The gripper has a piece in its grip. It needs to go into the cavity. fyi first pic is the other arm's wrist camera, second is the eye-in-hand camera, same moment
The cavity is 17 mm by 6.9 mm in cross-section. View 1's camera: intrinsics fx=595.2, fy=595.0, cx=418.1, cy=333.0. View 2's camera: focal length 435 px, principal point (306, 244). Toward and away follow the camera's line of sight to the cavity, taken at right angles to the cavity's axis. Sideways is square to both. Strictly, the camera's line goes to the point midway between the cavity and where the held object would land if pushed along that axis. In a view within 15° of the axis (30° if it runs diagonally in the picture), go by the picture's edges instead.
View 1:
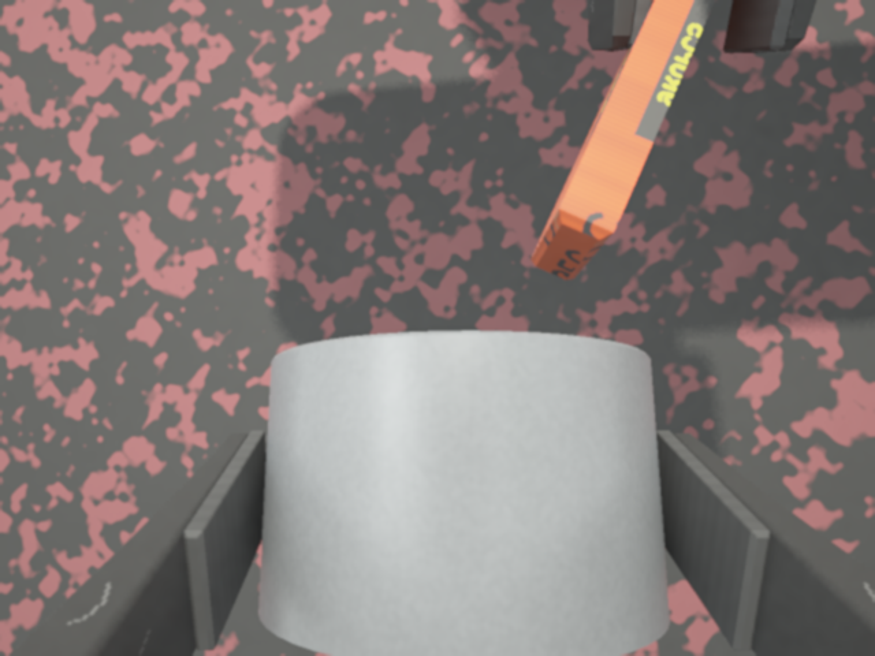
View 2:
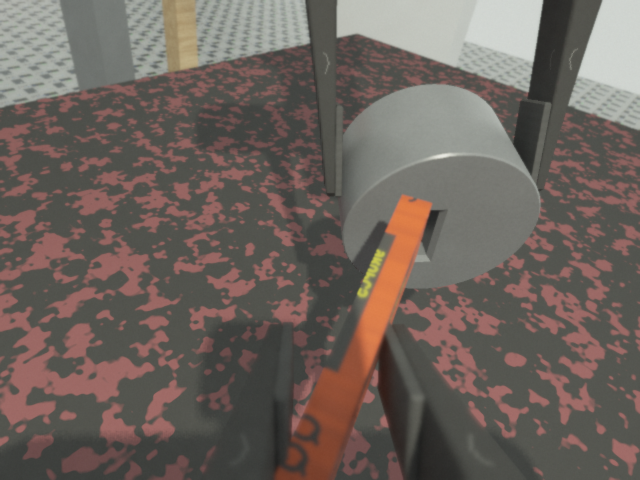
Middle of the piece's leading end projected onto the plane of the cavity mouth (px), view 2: (402, 190)
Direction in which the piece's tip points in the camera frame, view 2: [0.41, -0.68, 0.60]
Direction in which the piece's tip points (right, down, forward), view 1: [-0.43, 0.88, -0.18]
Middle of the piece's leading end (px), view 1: (564, 254)
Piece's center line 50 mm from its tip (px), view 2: (319, 450)
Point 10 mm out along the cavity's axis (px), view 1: (485, 298)
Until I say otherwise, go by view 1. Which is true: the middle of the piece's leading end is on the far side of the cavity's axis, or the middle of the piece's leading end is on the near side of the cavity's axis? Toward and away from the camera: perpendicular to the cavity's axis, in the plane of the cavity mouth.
Near side
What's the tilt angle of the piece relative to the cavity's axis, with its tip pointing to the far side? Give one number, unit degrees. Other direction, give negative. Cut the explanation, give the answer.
-5
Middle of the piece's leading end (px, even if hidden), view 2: (411, 224)
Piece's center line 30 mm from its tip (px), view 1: (657, 48)
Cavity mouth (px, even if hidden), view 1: (487, 368)
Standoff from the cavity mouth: 11.0 mm
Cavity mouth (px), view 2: (420, 237)
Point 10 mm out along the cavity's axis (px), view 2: (428, 267)
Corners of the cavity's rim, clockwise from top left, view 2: (413, 214), (441, 213), (427, 258), (401, 258)
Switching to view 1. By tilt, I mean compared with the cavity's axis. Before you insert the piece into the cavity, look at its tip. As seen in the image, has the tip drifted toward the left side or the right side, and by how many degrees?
The left side, 25 degrees
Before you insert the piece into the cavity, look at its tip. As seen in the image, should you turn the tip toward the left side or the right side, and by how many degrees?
The right side, 25 degrees
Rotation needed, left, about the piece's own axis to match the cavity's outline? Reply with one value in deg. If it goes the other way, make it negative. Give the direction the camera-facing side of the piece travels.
0
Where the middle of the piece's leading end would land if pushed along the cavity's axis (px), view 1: (568, 348)
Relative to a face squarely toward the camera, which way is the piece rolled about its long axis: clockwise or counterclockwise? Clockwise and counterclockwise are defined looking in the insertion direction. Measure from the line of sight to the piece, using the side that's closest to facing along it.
Counterclockwise
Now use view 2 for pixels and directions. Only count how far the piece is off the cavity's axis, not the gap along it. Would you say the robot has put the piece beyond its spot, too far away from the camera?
No
